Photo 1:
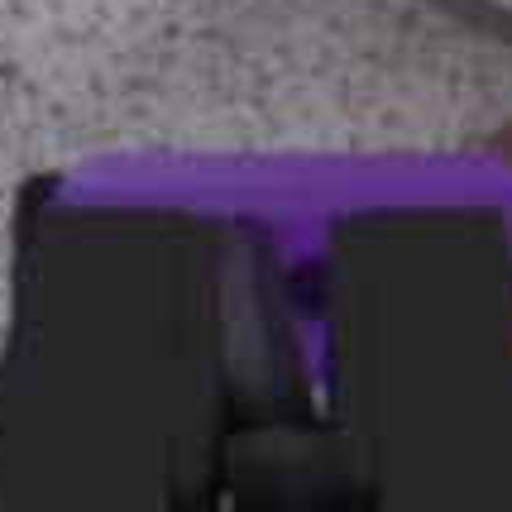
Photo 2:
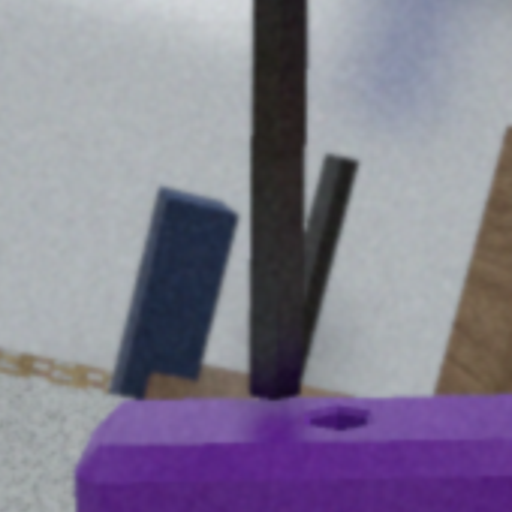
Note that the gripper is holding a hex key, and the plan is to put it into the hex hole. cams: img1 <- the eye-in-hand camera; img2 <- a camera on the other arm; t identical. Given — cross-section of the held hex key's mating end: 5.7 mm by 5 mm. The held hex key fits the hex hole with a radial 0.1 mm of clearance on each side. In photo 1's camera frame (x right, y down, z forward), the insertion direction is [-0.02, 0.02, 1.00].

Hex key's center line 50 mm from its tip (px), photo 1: (265, 395)
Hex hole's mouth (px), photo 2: (338, 417)
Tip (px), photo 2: (274, 392)
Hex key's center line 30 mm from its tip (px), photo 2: (279, 70)
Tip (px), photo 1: (242, 242)
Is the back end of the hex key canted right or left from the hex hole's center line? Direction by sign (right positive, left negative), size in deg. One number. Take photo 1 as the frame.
1
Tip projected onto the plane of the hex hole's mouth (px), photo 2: (274, 404)
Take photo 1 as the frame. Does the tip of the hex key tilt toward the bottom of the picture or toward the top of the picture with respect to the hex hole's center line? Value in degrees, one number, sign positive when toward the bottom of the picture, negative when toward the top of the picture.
-1
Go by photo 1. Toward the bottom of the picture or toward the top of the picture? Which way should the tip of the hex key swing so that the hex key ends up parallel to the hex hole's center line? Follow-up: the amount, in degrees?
Down, 1°
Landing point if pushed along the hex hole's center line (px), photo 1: (242, 240)
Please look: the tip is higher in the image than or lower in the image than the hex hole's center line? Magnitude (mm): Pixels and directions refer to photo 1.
Higher, 4.2 mm
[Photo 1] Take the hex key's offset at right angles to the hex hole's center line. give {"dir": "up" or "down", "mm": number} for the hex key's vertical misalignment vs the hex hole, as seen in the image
{"dir": "up", "mm": 4.2}
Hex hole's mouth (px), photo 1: (312, 290)
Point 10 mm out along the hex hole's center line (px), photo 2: (338, 311)
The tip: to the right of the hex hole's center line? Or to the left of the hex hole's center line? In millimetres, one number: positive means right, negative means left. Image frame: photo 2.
-6.0
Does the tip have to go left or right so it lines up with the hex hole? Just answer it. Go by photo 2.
Right
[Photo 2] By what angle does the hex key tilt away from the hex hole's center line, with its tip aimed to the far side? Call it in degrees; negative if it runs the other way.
1
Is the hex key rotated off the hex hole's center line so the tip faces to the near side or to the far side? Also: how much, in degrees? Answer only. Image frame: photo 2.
Far side, 1°
